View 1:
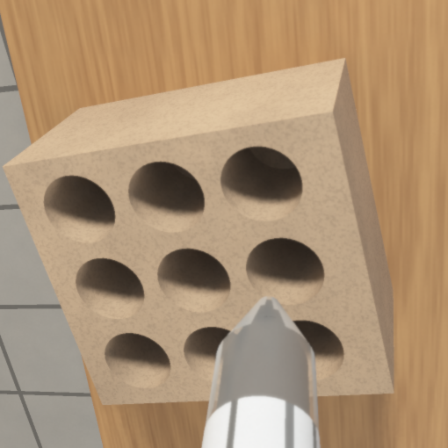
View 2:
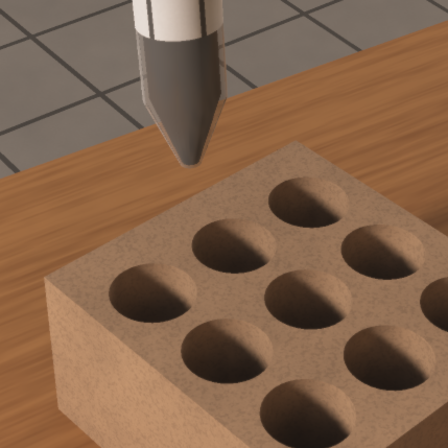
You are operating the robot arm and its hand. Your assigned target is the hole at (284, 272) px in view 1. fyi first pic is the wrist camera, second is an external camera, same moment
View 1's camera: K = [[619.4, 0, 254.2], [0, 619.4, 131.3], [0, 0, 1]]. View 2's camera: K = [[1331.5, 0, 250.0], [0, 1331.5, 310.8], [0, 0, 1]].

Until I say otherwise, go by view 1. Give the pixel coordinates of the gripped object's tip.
(268, 305)
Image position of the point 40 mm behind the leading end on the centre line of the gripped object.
(262, 423)
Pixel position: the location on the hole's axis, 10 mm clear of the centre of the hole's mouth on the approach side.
(280, 289)
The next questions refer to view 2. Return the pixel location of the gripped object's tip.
(190, 163)
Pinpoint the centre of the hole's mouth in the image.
(234, 245)
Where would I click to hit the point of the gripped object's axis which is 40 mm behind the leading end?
(180, 37)
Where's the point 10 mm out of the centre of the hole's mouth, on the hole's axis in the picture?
(234, 221)
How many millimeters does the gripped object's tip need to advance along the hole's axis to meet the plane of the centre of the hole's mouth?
36.8 mm
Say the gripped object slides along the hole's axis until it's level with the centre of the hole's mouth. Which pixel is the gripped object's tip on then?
(191, 257)
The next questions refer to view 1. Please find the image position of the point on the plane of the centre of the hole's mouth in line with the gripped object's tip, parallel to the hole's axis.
(288, 235)
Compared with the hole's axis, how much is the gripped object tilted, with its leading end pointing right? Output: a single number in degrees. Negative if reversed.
-8
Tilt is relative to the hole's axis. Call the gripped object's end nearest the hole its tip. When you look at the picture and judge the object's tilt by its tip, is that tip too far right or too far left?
The tip is too far left.
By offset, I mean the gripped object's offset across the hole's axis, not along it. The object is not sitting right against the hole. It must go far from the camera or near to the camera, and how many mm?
Far from the camera, by 14.6 mm.
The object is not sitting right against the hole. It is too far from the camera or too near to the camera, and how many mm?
Too near to the camera, by 14.6 mm.
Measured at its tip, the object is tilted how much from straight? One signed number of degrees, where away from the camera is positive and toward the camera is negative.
+2°
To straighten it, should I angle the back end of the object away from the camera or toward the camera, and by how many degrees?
Away from the camera, 2 degrees
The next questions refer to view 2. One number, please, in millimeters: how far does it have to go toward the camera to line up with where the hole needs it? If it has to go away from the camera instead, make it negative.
-6.1 mm
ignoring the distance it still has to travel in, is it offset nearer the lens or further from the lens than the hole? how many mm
nearer the lens, 6.1 mm
